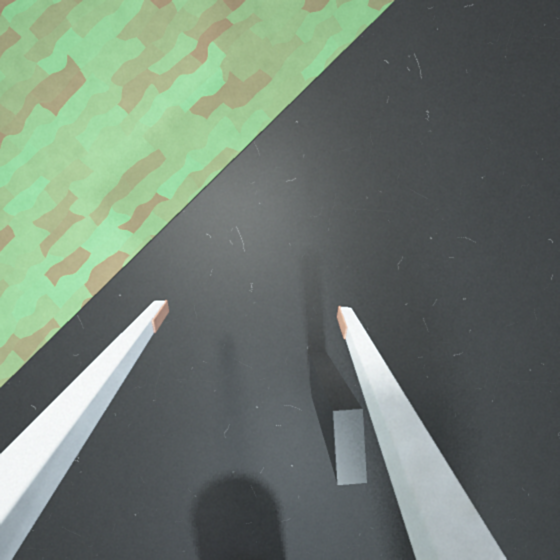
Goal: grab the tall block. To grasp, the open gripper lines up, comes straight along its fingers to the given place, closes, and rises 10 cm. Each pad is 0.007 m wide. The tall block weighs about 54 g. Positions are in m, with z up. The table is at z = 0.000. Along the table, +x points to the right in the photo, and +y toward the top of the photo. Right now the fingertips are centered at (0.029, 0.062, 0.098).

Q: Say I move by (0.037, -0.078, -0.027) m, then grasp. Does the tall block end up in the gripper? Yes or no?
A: Yes

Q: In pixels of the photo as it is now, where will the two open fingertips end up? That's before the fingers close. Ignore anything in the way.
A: (246, 425) and (385, 429)

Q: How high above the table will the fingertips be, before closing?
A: 0.071 m
